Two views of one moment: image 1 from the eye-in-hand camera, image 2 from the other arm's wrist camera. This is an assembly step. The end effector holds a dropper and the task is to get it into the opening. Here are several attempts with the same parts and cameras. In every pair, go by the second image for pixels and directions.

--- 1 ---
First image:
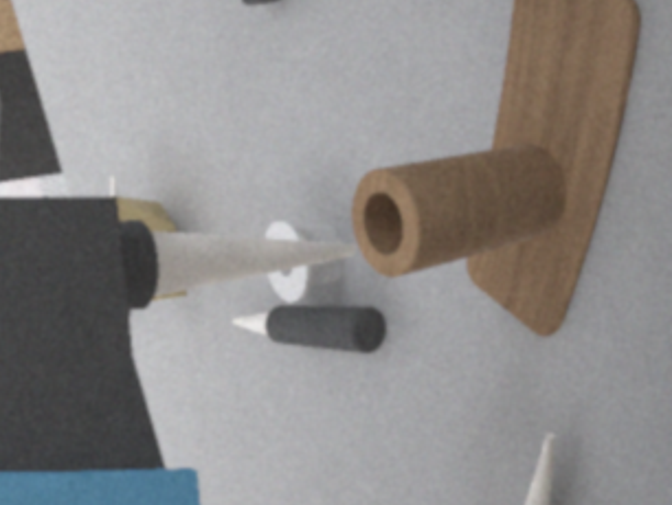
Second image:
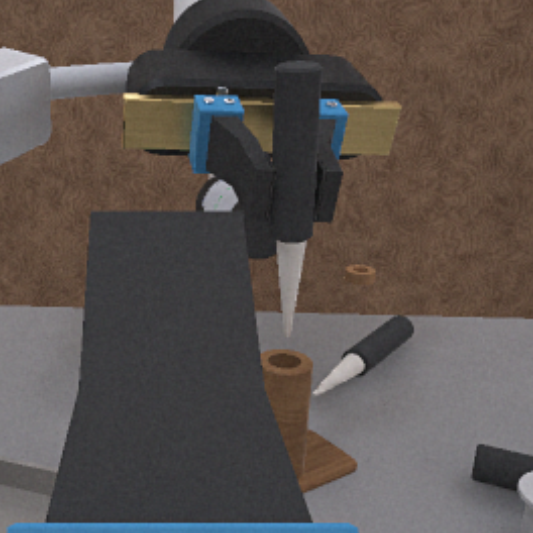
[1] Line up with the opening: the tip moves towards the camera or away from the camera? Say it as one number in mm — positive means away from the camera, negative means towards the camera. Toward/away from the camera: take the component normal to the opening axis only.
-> -4
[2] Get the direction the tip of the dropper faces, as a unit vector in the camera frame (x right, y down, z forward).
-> [0.05, 0.89, 0.46]

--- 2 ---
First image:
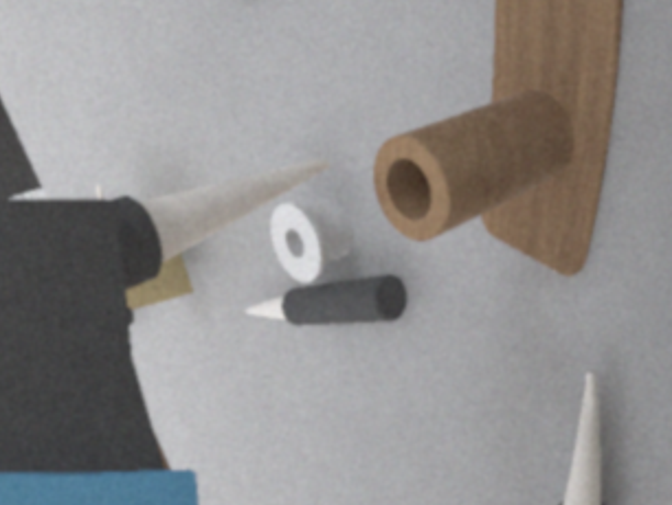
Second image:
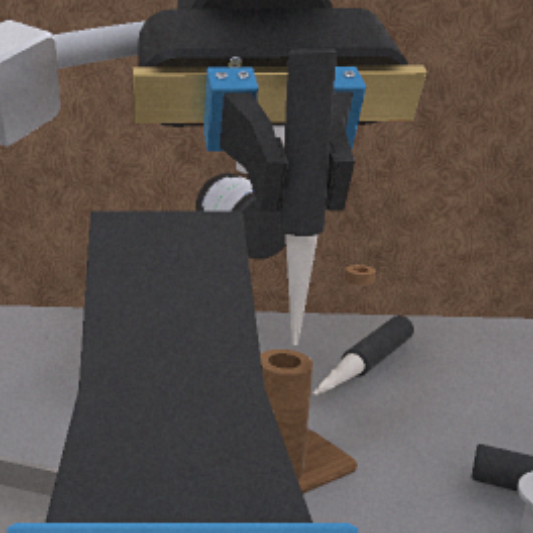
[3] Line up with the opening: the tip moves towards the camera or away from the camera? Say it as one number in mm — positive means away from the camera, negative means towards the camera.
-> 11
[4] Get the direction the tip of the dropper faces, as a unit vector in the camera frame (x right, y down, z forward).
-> [0.01, 0.95, 0.31]
